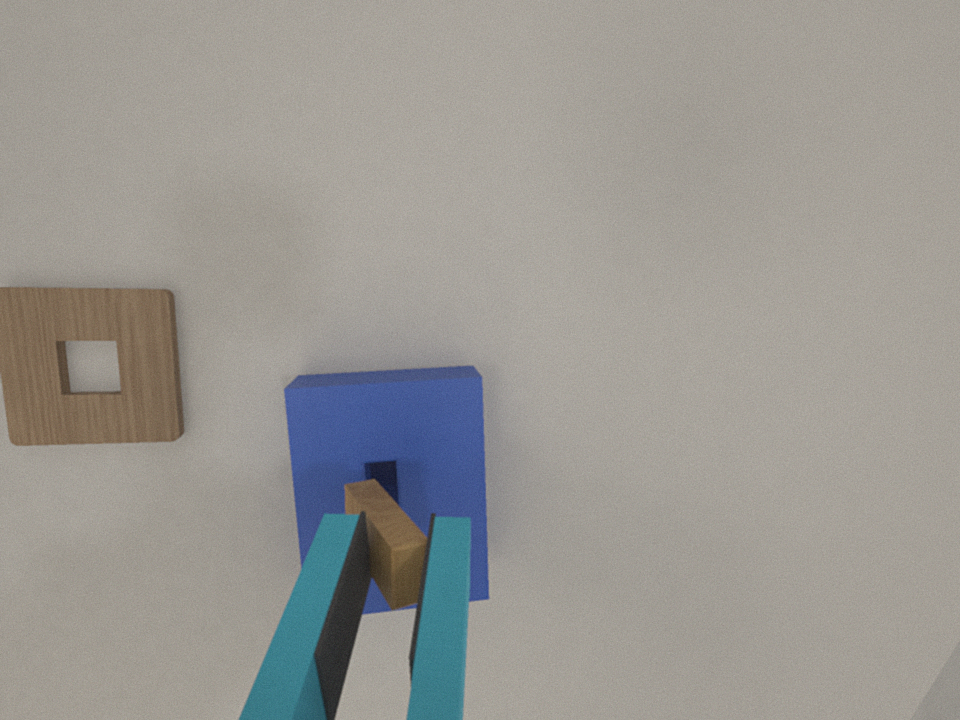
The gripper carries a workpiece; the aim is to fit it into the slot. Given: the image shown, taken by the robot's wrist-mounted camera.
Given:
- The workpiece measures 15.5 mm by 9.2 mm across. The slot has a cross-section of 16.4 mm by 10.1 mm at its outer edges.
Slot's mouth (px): (381,487)
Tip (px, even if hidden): (359,505)
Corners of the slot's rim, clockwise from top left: (364,464), (396,461), (399,509), (367,512)
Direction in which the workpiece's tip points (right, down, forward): [-0.48, -0.13, 0.87]
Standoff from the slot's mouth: 8.2 mm
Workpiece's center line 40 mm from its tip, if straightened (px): (345,580)
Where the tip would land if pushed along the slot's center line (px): (361,494)
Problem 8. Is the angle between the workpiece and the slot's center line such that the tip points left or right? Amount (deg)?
Left, 20°
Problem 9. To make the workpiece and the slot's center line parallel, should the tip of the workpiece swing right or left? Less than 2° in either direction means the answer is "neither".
Right
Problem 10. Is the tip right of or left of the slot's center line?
Left
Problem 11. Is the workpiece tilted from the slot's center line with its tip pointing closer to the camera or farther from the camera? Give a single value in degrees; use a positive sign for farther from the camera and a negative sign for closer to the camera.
4
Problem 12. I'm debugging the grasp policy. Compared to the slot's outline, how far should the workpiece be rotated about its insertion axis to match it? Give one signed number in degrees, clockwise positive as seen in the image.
-3°
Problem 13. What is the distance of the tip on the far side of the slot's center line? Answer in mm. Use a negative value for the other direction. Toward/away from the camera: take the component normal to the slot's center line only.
3.0
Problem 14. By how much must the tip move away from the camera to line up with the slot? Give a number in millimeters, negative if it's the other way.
-3.0
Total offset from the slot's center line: 6.7 mm
